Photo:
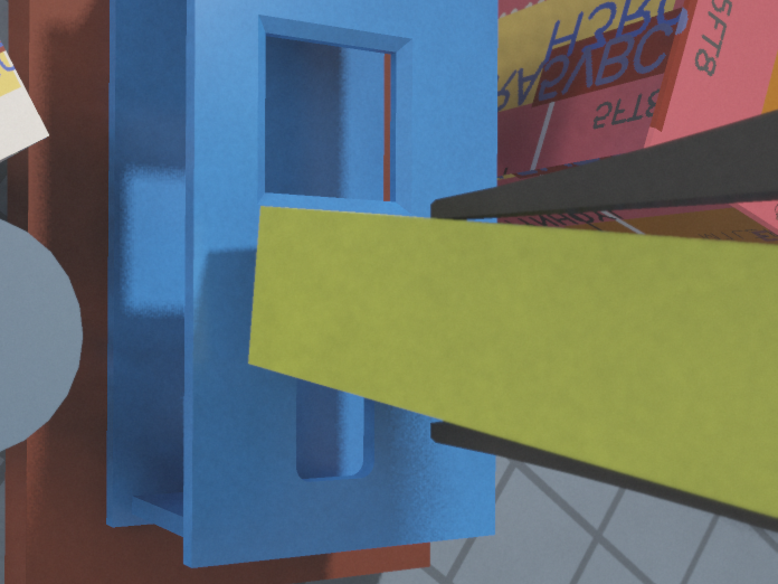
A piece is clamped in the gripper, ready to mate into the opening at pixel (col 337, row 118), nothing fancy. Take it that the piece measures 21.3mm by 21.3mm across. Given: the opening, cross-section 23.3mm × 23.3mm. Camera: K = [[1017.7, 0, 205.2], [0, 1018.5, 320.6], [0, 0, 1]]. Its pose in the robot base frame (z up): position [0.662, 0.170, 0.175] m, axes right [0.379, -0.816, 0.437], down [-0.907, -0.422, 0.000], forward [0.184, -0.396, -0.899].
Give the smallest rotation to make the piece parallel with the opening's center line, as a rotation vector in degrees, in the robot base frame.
[-11, 4, 0]
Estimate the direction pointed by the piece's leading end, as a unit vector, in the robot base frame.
[0.06, 0.19, -0.98]
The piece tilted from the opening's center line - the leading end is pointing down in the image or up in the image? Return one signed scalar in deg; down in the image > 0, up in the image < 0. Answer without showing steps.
-9.7
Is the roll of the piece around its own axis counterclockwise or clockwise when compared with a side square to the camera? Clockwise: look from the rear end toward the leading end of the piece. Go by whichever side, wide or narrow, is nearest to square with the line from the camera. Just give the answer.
counterclockwise
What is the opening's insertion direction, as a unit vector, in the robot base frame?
[0.00, 0.00, -1.00]
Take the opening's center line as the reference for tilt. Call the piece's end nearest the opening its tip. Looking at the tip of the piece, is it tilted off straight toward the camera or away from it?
Toward
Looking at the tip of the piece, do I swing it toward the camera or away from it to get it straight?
Away
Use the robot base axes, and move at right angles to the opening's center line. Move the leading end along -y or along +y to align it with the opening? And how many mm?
3.4 mm +y
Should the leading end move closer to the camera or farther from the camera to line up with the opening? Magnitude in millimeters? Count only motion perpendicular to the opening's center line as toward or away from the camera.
13.3 mm farther
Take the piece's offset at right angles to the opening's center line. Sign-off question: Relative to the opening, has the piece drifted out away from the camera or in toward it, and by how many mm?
In toward the camera, 13.3 mm
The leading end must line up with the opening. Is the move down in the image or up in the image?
up
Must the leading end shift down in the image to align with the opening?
no
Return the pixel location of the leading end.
(313, 286)
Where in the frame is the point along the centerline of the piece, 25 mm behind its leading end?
(448, 309)
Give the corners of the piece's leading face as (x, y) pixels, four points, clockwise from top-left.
(259, 205), (376, 213), (362, 358), (247, 363)
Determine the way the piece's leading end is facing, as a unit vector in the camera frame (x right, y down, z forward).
[-0.56, -0.14, 0.81]
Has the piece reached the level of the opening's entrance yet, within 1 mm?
no
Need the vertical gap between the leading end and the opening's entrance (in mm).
6.1
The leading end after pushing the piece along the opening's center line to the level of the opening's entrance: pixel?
(291, 287)
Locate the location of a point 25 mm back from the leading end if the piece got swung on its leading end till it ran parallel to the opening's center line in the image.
(426, 279)
